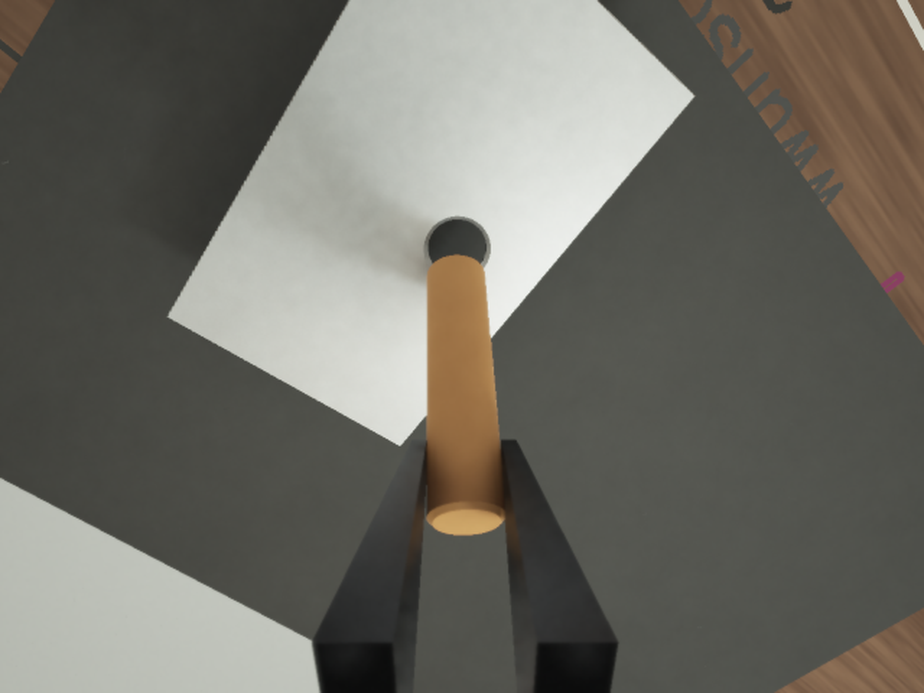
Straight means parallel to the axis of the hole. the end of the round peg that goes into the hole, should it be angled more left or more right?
left
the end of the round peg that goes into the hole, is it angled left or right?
right
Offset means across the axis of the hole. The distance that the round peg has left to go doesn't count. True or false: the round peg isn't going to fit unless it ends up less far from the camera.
True
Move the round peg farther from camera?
No
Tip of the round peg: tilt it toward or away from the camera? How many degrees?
Away, 24.9°
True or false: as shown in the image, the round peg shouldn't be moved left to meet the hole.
True
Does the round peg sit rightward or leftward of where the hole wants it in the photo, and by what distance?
Leftward, 1.7 mm
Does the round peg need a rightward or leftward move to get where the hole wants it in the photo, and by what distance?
Rightward, 1.7 mm
